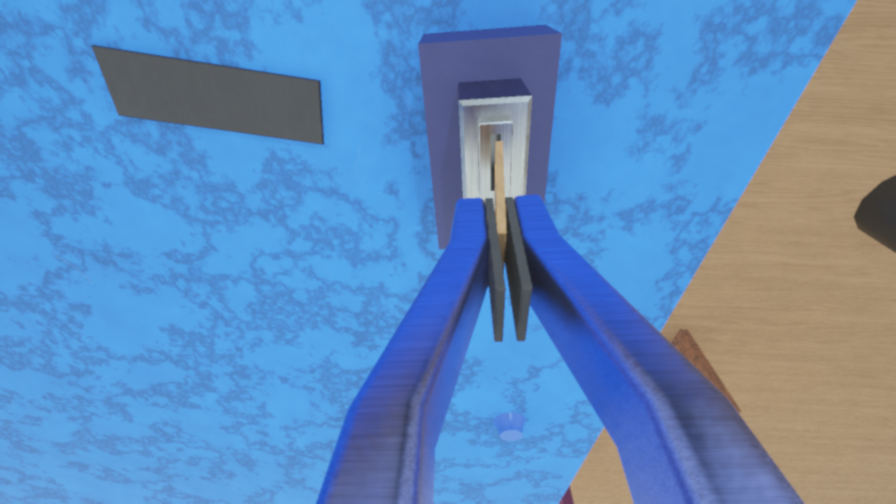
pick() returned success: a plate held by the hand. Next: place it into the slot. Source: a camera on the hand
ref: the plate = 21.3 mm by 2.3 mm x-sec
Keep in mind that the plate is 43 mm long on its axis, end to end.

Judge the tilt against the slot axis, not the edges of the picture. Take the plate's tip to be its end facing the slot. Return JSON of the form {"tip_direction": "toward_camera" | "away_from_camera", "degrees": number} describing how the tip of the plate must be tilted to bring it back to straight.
{"tip_direction": "away_from_camera", "degrees": 9}

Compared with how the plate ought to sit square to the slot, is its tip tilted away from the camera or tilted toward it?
Toward it

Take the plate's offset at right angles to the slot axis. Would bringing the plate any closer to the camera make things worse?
Yes

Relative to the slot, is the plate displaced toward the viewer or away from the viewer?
Toward the viewer

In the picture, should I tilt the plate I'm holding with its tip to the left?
Yes

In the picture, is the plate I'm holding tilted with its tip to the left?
No
